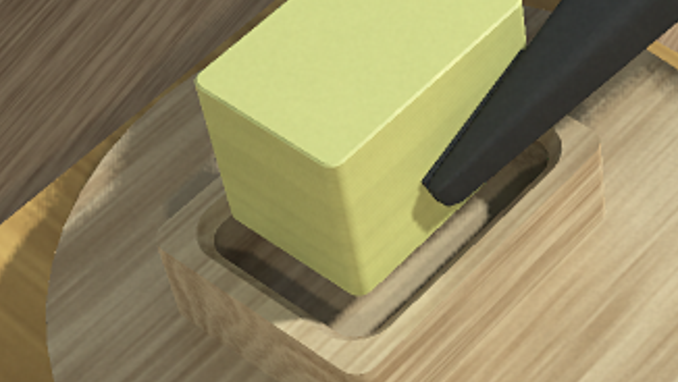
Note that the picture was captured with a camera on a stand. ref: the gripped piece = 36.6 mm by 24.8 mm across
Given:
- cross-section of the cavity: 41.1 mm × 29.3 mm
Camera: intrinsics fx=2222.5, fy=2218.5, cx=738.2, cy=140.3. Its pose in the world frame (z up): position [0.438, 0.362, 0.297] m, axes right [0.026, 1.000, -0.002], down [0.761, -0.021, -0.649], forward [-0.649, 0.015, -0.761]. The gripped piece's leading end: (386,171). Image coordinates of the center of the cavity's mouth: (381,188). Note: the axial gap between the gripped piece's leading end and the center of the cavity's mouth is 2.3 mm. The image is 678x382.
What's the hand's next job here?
It's lined up and straight, so guide it straight in.
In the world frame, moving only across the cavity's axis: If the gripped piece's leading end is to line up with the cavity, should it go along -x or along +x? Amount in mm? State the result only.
+x, 1.0 mm
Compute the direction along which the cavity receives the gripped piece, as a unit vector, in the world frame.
[0.00, 0.00, -1.00]
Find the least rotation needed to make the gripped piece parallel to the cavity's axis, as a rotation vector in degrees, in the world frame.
[0, 0, 0]
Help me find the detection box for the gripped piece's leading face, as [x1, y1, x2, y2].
[225, 53, 542, 302]
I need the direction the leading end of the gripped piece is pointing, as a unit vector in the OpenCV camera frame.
[0.00, 0.65, 0.76]
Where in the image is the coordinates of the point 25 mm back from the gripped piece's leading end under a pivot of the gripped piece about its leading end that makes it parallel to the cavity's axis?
(362,47)
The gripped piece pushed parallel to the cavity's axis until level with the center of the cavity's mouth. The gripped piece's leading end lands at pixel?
(388,182)
